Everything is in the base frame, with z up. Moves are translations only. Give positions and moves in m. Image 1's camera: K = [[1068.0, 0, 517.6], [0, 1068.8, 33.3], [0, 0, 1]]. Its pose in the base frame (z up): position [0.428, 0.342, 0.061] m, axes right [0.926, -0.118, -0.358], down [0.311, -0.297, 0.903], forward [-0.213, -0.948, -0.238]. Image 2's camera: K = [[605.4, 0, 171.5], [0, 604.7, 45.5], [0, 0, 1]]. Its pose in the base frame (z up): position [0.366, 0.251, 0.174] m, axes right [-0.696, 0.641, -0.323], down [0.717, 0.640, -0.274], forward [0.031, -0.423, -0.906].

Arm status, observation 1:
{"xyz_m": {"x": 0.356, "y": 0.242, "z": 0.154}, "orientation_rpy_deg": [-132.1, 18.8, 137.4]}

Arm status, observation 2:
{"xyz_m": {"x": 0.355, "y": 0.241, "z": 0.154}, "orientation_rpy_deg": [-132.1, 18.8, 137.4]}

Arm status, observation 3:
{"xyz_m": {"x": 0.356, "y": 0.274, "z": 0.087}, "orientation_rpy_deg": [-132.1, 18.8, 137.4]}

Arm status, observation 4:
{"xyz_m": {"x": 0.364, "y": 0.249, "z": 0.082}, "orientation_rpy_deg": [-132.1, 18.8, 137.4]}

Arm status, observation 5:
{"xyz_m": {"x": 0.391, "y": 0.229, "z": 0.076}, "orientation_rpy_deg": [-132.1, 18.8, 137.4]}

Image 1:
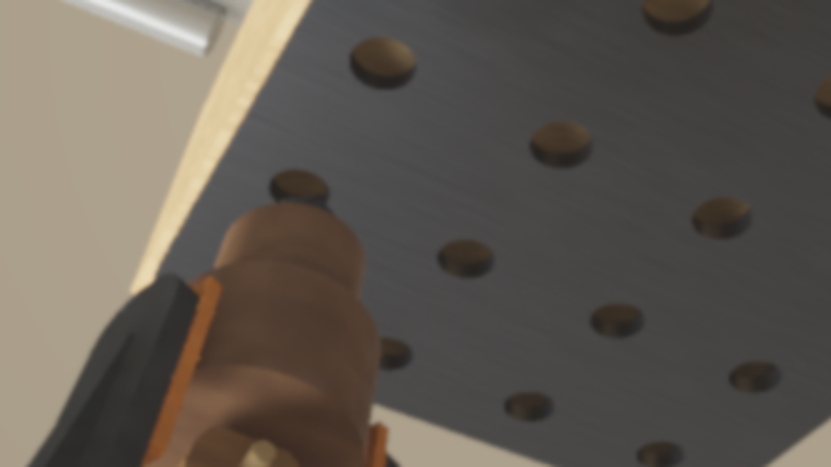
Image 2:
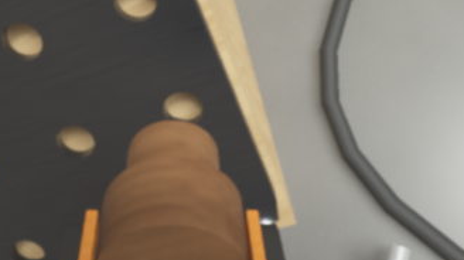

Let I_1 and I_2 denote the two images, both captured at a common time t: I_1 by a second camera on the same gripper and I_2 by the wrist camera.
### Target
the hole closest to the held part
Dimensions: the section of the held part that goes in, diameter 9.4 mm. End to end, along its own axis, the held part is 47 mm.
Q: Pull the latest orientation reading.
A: [-132.1, 18.8, 137.4]
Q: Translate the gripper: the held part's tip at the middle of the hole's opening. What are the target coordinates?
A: {"x": 0.389, "y": 0.218, "z": 0.052}
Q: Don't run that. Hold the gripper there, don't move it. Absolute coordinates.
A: {"x": 0.391, "y": 0.229, "z": 0.076}
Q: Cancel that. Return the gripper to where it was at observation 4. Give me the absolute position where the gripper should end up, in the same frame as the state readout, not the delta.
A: {"x": 0.364, "y": 0.249, "z": 0.082}
